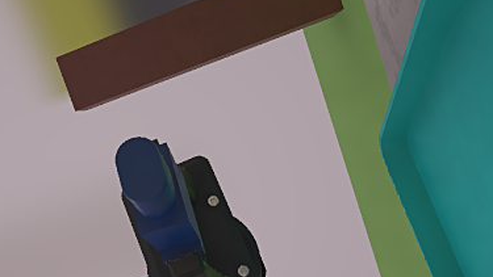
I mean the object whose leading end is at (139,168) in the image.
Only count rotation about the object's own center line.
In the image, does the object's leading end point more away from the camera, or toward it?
toward
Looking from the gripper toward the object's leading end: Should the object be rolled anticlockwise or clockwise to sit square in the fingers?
clockwise
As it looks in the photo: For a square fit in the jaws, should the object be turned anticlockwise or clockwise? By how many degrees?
6.1 deg anticlockwise
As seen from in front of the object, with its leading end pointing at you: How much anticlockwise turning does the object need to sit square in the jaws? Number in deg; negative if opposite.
6.1
